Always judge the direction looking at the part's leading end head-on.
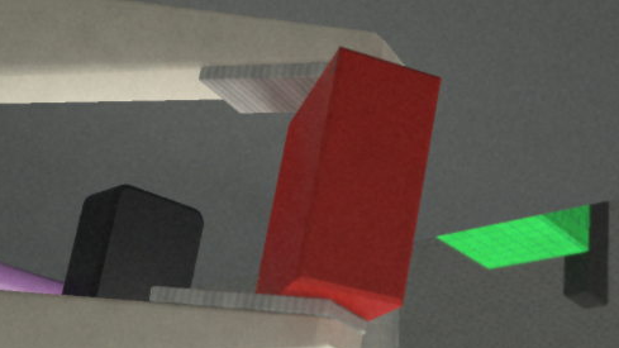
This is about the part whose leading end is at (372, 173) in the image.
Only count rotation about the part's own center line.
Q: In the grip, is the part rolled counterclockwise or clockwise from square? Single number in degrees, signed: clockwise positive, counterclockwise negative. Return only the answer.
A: 0
